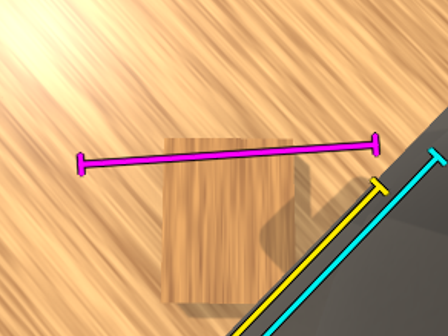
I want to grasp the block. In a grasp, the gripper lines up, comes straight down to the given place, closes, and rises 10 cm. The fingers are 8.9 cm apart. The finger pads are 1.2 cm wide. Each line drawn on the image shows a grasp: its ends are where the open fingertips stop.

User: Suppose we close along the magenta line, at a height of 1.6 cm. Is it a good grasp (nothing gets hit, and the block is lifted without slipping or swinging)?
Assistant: Yes.
